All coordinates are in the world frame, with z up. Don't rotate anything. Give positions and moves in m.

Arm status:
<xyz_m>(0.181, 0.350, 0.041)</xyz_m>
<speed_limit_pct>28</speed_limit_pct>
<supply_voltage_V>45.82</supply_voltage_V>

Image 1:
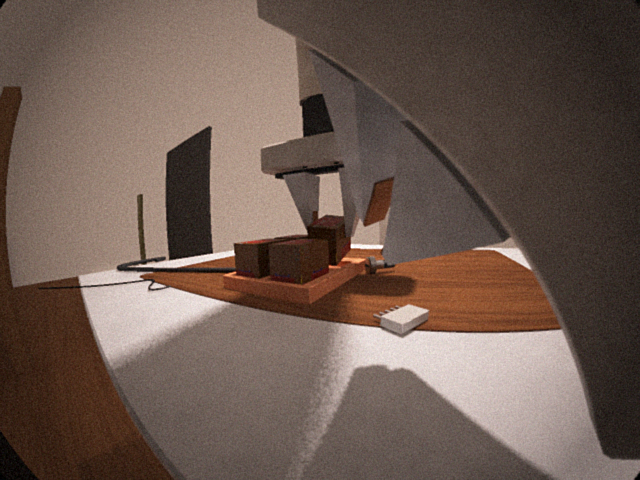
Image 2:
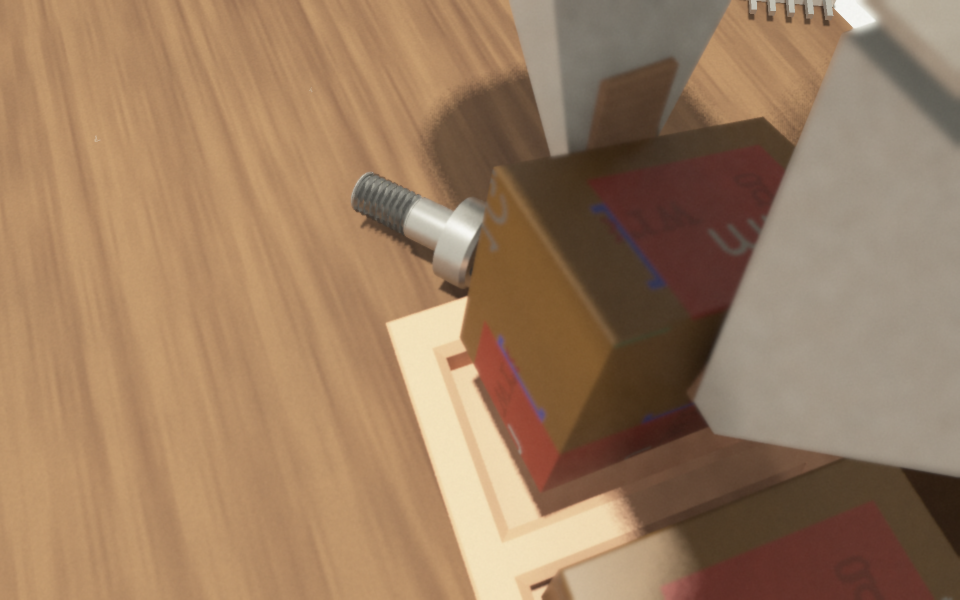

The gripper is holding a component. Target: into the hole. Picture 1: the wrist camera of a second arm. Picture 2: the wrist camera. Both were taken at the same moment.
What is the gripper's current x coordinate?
0.181

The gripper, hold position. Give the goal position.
(0.181, 0.350, 0.041)
